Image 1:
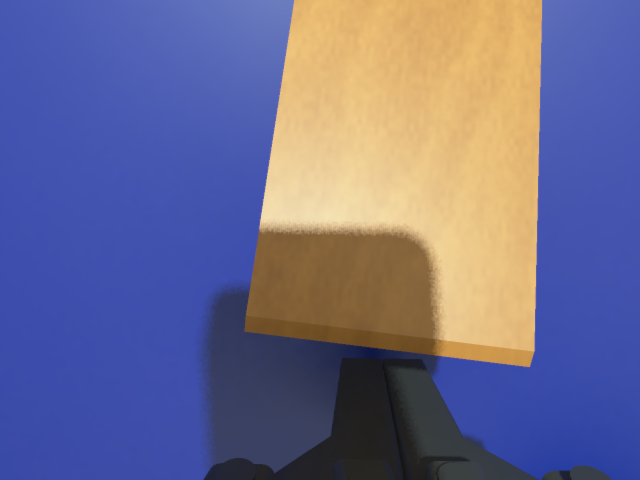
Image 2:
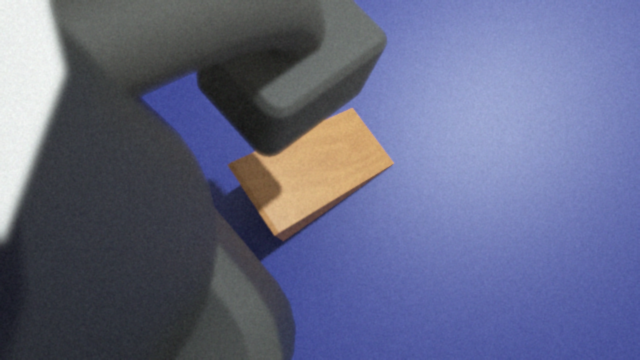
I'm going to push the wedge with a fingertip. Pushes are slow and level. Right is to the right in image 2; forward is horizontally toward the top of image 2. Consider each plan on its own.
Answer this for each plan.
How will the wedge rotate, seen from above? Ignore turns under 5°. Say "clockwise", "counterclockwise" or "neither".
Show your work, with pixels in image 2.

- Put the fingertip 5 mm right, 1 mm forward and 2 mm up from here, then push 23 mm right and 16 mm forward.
Center of mass: [302, 178]
Path: [225, 256] to [281, 217]
Looking along the push, its line passes 9 mm right of the center of mass.
Pushing on the right turns it counterclockwise.
Answer: counterclockwise

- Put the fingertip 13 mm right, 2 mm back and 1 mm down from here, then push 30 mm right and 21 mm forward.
Center of mass: [302, 178]
Path: [244, 263] to [316, 214]
Looking along the push, its line passes 16 mm right of the center of mass.
Pushing on the right turns it counterclockwise.
Answer: counterclockwise

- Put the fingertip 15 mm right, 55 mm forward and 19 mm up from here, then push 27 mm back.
Center of mass: [302, 178]
Path: [245, 120] to [243, 184]
Looking along the push, its line passes 22 mm right of the center of mass.
Pushing on the right turns it counterclockwise.
Answer: counterclockwise
